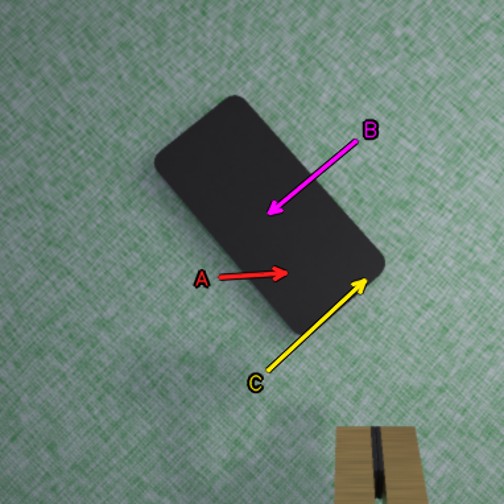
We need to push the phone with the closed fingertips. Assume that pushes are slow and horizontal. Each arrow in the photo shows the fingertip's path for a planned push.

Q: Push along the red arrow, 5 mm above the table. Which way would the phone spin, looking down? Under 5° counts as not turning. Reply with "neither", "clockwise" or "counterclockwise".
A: counterclockwise
